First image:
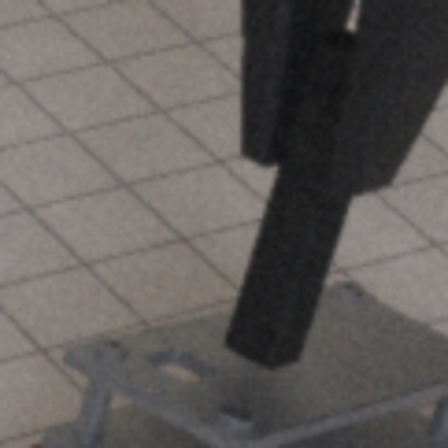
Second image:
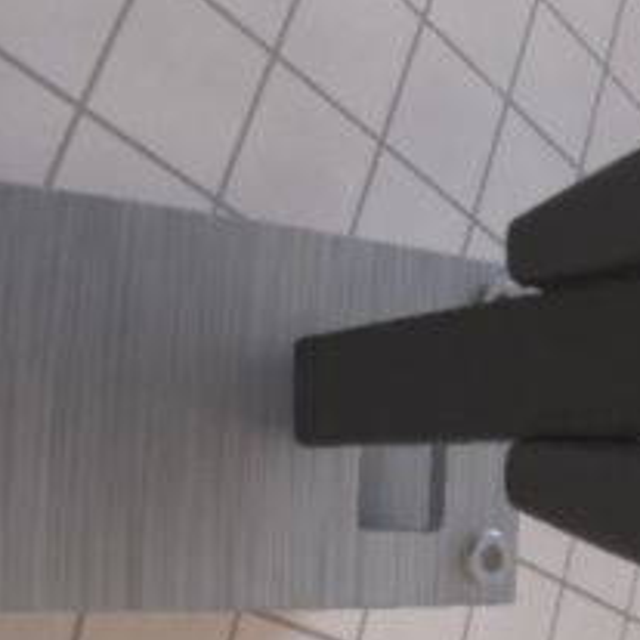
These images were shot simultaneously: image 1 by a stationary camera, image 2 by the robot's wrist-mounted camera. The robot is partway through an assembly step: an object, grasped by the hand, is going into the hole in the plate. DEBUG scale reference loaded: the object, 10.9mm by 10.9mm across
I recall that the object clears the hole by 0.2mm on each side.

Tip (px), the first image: [261, 352]
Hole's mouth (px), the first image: [183, 364]
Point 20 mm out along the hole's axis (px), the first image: [212, 259]
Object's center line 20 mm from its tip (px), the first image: [294, 248]
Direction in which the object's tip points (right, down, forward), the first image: [-0.24, 0.81, 0.53]
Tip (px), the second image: [341, 392]
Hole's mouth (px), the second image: [403, 479]
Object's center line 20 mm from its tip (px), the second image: [458, 380]
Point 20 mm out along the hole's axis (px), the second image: [519, 485]
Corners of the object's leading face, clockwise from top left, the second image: [293, 335], [387, 340], [388, 447], [294, 447]
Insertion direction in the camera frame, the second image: [-0.63, 0.00, 0.77]
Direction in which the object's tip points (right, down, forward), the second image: [-0.64, 0.03, 0.77]
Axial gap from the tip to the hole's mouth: 4 mm
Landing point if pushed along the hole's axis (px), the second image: [320, 394]
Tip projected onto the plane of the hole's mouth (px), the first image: [254, 375]
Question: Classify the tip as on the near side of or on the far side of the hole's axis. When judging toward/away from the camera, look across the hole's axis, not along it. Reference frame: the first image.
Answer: Far side
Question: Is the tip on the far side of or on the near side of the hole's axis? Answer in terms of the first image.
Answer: Far side
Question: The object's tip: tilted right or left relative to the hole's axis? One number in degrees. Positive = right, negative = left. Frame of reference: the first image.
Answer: -1.2
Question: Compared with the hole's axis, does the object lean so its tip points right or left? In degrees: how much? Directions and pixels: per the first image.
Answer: 1.2° left
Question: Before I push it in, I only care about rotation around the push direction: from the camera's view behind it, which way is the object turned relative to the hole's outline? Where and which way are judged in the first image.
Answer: Counterclockwise
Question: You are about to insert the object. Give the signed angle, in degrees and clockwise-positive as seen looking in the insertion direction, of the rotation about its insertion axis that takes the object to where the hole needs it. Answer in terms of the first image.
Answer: +3.2°
